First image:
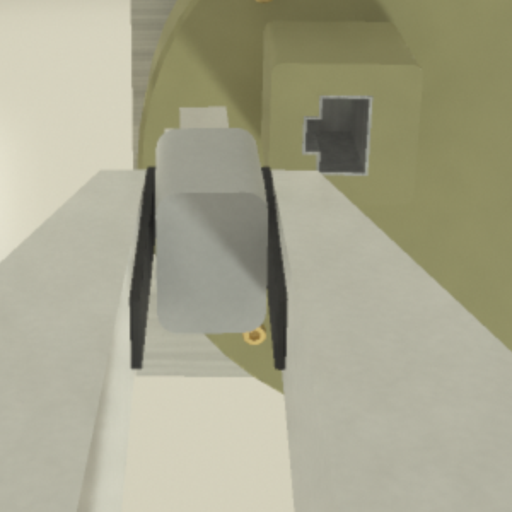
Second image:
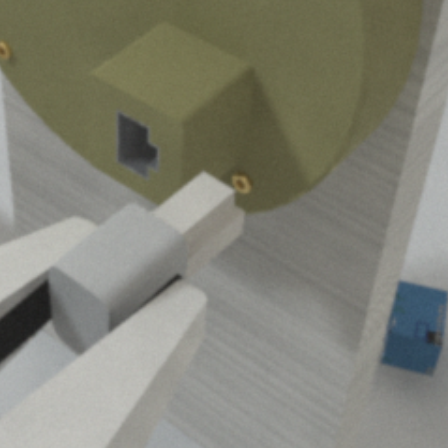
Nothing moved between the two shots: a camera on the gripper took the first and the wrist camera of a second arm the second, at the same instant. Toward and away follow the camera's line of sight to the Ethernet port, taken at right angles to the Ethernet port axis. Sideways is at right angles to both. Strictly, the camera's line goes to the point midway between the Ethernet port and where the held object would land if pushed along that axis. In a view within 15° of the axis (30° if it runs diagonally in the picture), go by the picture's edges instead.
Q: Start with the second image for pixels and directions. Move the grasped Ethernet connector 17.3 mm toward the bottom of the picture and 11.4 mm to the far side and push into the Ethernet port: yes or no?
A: No. That move goes the wrong way. Shift the grasped Ethernet connector 17.3 mm toward the top of the picture and 11.4 mm to the far side. Then guide it straight in.
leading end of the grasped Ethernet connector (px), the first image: (202, 144)
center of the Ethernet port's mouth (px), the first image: (344, 135)
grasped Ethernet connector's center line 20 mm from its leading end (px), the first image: (207, 209)
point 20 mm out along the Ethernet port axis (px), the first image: (364, 200)
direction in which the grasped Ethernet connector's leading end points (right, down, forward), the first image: [-0.03, -0.28, 0.96]
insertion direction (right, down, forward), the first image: [0.01, -0.29, 0.96]
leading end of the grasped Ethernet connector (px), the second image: (218, 205)
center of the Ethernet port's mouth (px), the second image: (132, 145)
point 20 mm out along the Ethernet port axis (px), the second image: (55, 205)
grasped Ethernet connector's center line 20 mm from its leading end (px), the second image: (137, 272)
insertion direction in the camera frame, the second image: [0.67, -0.51, 0.54]
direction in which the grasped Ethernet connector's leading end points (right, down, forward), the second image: [0.70, -0.50, 0.51]
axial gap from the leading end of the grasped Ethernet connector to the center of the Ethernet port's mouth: 2.5 mm
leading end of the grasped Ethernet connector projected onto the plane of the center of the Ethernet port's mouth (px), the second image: (227, 197)
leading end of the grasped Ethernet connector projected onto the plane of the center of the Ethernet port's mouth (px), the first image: (202, 136)
